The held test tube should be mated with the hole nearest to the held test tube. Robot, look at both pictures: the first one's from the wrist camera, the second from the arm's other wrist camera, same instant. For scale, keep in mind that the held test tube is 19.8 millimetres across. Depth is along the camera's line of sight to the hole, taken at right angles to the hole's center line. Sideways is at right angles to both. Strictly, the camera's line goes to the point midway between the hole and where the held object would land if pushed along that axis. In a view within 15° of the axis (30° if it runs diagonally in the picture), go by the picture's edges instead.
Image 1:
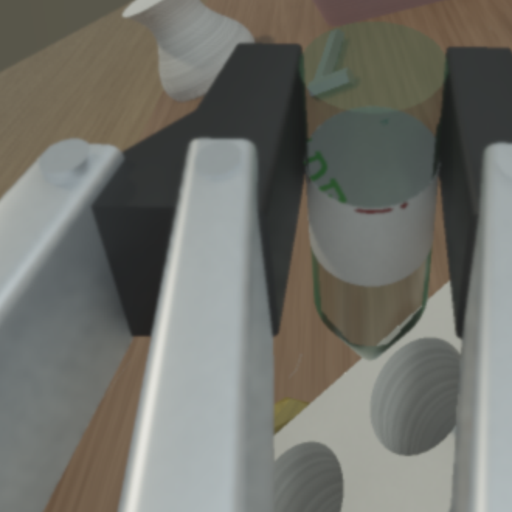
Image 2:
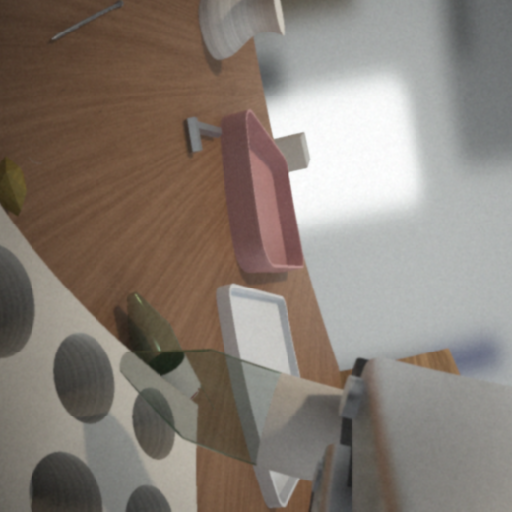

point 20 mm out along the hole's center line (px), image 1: (369, 327)
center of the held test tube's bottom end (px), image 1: (370, 346)

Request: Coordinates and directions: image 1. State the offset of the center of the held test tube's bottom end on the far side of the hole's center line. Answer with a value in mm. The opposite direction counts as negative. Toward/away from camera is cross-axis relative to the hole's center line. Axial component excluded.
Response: 2
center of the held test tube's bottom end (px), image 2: (125, 362)

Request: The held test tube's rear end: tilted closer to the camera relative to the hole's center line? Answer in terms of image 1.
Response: yes

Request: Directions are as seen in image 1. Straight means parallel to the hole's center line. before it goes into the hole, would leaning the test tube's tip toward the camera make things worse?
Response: no

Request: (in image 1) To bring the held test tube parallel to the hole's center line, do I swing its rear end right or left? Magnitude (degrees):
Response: left, 20°

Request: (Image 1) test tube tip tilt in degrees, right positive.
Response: -20
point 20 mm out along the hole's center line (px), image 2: (148, 373)
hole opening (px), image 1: (418, 392)
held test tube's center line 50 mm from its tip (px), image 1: (372, 149)
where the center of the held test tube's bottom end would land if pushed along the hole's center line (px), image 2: (82, 366)
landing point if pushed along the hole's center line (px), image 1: (405, 392)
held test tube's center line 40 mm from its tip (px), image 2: (303, 429)
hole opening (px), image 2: (86, 378)

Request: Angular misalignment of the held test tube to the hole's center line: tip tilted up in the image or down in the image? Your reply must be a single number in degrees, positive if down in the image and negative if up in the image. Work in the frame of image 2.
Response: -27

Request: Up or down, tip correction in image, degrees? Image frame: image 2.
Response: Down 27°
